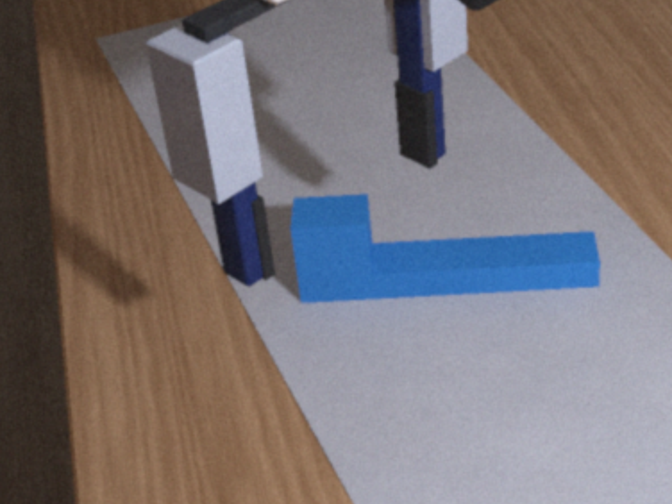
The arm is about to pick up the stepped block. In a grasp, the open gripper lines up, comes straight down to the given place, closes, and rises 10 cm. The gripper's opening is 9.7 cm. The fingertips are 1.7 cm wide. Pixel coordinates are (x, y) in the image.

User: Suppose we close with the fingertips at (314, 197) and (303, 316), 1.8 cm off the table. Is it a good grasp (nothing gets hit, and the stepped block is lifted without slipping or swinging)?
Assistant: Yes
